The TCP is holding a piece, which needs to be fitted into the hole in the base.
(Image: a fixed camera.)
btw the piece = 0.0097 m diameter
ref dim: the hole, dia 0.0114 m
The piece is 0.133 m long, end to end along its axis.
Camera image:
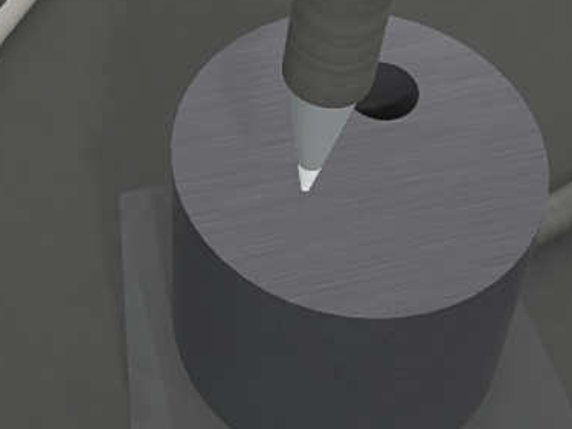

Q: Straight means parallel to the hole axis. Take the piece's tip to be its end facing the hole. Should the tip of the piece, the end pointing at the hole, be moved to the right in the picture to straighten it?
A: Yes

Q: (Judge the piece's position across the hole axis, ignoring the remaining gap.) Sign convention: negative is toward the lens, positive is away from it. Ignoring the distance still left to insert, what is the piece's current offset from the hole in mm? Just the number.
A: -41

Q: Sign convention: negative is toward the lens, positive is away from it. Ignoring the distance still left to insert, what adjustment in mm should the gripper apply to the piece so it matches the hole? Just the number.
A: 41

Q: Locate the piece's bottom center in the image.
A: [305, 187]

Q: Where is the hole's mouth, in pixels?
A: [381, 90]

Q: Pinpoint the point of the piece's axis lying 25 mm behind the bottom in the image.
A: [333, 42]

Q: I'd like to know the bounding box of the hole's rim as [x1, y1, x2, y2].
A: [343, 62, 419, 120]

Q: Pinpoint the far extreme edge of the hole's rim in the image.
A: [384, 62]

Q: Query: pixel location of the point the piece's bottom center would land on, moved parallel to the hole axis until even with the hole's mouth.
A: [291, 321]

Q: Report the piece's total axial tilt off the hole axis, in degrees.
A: 3 deg
